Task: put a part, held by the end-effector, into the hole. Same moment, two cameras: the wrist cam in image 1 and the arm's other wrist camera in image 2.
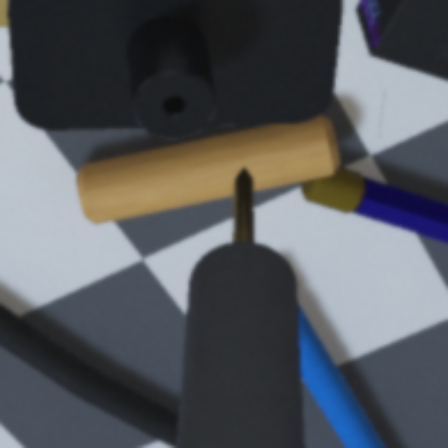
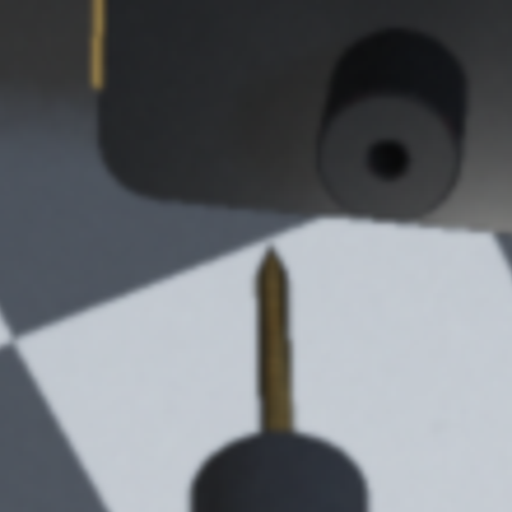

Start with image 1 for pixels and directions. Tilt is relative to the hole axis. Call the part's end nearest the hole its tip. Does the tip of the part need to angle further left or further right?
Further left
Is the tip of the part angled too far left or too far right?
Too far right
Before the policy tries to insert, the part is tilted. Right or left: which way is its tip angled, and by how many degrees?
Right, 6 degrees
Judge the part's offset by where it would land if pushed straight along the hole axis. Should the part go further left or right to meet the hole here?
left
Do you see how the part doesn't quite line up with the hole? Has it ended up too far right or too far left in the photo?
It's ended up too far right.
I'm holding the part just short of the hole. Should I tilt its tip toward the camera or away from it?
Toward the camera.
